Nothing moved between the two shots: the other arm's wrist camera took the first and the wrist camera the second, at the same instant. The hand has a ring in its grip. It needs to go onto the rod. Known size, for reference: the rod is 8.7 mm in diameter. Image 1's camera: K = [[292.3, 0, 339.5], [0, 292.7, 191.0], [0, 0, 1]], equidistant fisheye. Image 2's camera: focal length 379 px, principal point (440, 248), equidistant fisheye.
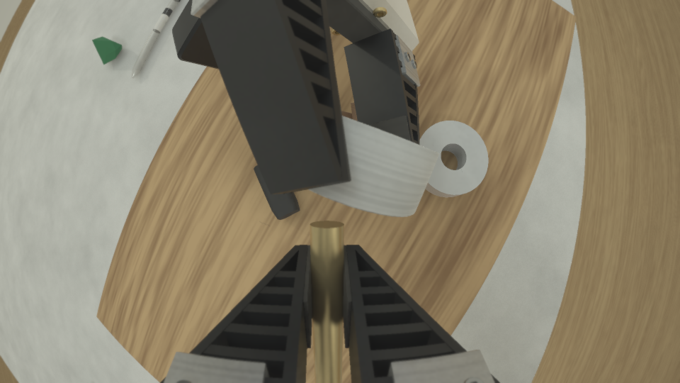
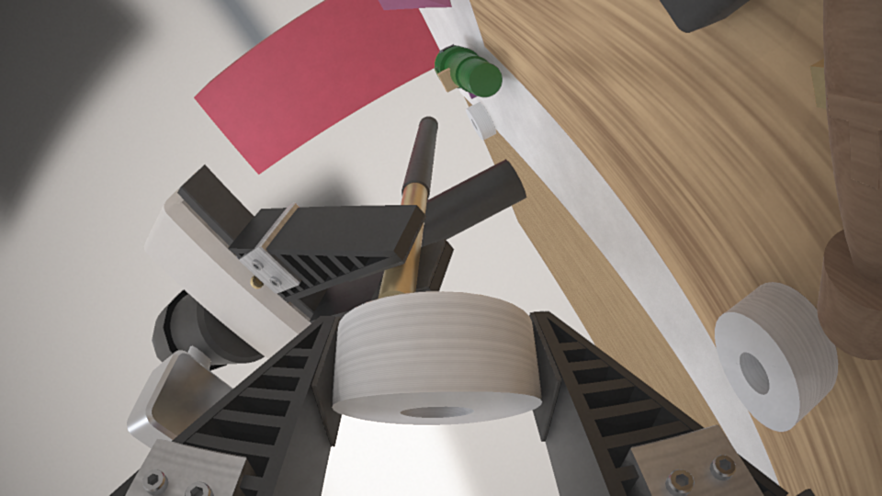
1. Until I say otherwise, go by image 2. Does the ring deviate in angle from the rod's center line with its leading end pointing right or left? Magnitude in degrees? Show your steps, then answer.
Leading end at (435, 334)
10 mm back along its center line: (436, 379)
If it were straight, that would be at (433, 372)
The difference has a component of 4.9 px right
At about 4.98 px/mm, that's 4.9 / 4.98 = 1.0 mm
Its back end leans asin(1.0 / 10) = 6° that way, so its leading end points left
Final answer: 6 degrees left

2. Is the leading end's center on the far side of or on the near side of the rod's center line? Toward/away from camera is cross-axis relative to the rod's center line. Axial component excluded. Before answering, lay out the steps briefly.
Image 2: leading end at (435, 334), rod at (395, 304)
Image 1: leading end at (345, 183), rod at (327, 224)
Let g be the gap along the axis, d the offset away from image 2's camera, and s the offset to the right in image 2
s ≈ 9.6 mm
In image 2 it looks 5.1 mm out along the axis: 0.7 g + 0.71 d - 0.05 s = 5.1
In image 1 it looks 11.3 mm out along the axis: 0.98 g - 0.15 d + 0.16 s = 11.3
Solving: g = 9.7 mm, d = -1.7 mm
Final answer: Near side

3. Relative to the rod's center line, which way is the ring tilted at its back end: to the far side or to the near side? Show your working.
If it were straight, the ring would be seen about 49° from end-on
It's seen about 69° from end-on
Its back end leans 69 - 49 = 20° to the far side, so its leading end points to the near side
Final answer: Far side
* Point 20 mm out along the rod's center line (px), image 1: (327, 144)
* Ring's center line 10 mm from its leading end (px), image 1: (358, 149)
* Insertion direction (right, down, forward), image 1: [-0.01, 0.99, 0.11]
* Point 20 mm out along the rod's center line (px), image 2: (384, 373)
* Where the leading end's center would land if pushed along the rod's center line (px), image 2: (436, 303)
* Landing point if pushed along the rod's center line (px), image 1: (345, 217)
